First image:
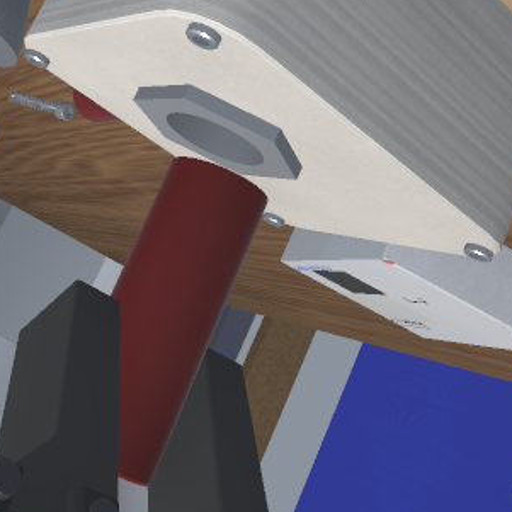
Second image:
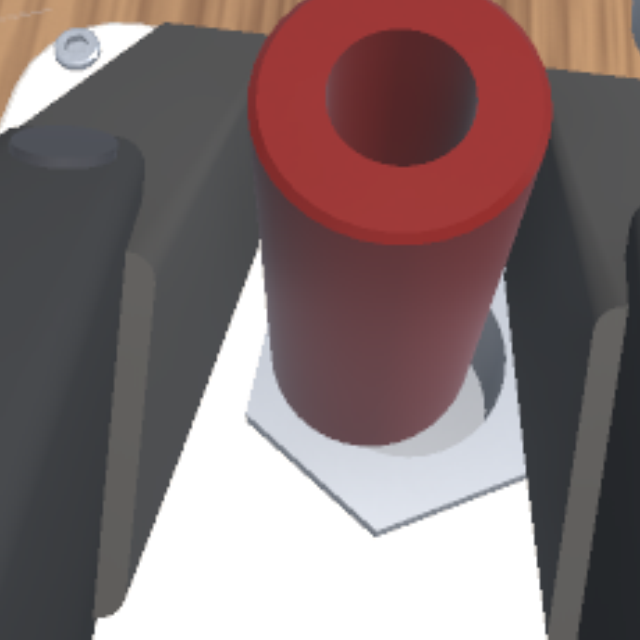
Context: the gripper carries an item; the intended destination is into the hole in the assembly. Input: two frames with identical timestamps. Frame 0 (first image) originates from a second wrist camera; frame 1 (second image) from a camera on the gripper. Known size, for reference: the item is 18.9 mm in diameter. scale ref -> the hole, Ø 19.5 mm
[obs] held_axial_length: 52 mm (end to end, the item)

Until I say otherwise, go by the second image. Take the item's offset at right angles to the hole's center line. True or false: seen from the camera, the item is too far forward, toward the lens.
True

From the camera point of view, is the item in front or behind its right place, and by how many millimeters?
In front, 2 mm

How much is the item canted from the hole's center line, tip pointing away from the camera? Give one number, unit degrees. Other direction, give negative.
+3

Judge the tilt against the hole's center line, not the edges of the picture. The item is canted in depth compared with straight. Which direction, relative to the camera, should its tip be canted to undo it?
Toward the camera

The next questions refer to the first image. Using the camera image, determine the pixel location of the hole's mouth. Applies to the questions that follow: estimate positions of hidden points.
(214, 139)

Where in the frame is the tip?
(219, 181)

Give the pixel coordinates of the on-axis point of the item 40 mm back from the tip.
(128, 391)

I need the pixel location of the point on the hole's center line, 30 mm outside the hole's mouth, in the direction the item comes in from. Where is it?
(143, 289)

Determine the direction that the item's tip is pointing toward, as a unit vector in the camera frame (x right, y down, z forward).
[0.41, -0.87, 0.26]

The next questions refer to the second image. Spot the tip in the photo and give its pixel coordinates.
(371, 343)

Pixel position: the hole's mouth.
(408, 356)

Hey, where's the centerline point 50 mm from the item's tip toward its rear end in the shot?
(400, 112)

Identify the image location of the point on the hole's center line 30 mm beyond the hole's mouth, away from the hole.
(434, 234)

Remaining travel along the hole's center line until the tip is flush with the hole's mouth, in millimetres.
7 mm

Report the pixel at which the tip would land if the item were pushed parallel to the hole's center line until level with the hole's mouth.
(368, 365)

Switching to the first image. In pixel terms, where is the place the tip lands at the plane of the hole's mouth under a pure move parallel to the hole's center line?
(234, 150)
